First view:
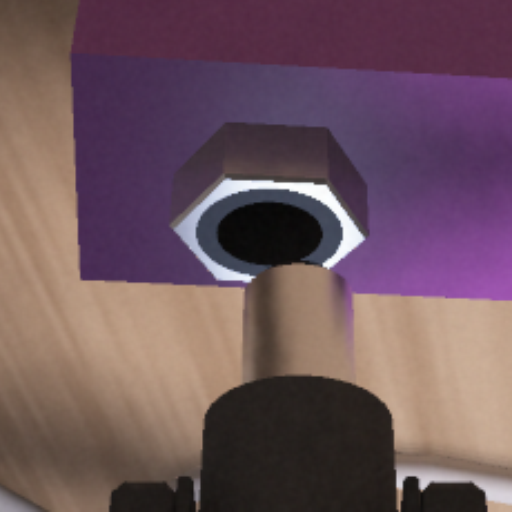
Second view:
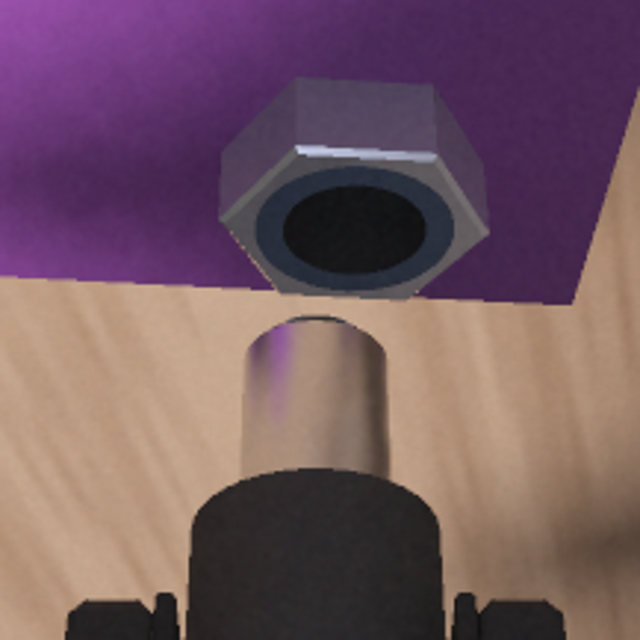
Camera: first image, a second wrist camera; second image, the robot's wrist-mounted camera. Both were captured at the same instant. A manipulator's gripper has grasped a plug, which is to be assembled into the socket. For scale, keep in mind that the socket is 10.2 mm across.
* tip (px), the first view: (298, 282)
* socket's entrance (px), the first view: (269, 234)
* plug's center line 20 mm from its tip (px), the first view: (298, 495)
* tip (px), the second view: (315, 344)
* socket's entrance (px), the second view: (354, 230)
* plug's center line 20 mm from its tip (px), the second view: (315, 626)
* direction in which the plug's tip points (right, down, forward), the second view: [0.00, -0.68, 0.73]
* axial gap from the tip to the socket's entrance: 7 mm
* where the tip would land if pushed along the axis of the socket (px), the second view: (315, 255)
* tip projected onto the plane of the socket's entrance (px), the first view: (298, 215)
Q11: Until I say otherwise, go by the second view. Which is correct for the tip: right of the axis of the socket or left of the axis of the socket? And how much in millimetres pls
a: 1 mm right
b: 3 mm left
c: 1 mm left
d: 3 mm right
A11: b
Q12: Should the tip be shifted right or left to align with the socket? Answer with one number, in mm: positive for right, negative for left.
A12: 3
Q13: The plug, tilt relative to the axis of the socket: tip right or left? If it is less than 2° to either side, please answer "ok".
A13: ok
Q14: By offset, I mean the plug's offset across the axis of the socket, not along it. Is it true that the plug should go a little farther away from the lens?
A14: No
